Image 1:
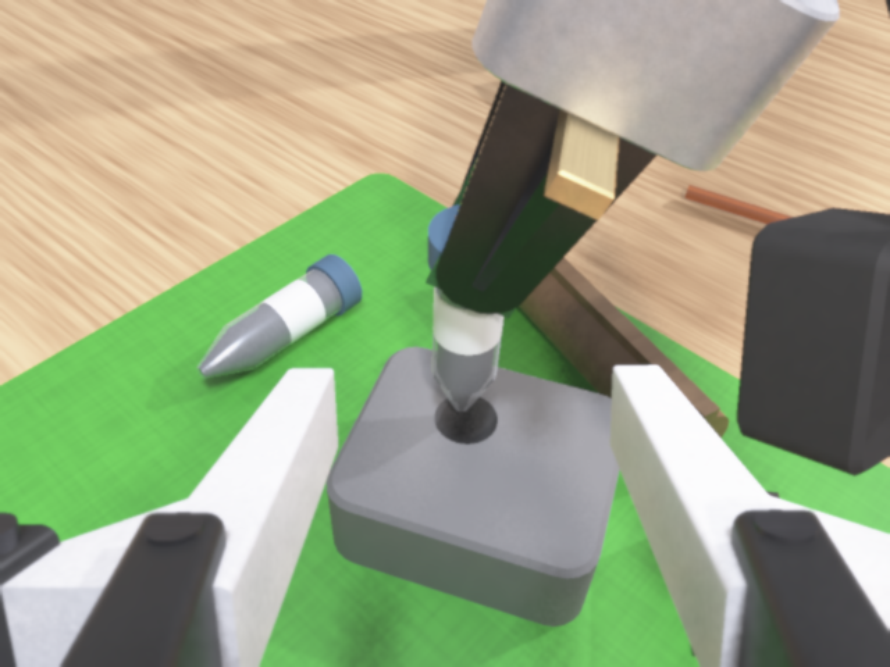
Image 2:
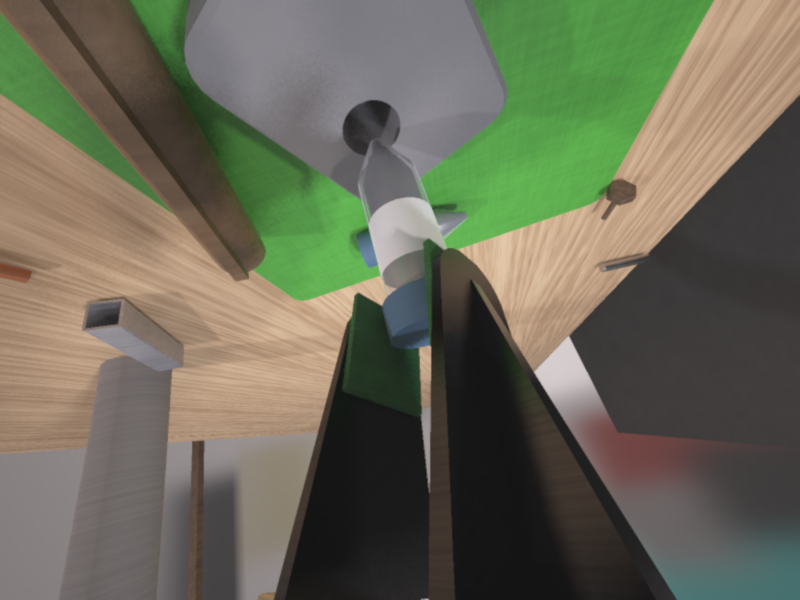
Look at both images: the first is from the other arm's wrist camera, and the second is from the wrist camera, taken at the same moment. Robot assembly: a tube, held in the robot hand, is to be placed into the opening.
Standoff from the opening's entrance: 0.0046 m
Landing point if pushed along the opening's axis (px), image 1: (460, 414)
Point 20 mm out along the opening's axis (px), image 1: (469, 377)
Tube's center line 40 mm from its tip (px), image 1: (468, 315)
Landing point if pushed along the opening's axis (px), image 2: (373, 135)
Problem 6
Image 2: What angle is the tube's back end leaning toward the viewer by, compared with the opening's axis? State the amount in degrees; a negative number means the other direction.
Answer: 0
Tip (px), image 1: (461, 405)
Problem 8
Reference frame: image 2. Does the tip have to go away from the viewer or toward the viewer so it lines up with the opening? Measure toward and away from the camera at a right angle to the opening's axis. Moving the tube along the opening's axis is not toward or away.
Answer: Toward
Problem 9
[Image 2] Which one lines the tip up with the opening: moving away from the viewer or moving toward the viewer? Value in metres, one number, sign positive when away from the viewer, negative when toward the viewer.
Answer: -0.0022
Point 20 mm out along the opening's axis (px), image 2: (385, 171)
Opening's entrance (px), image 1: (466, 418)
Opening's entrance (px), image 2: (371, 130)
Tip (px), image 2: (376, 144)
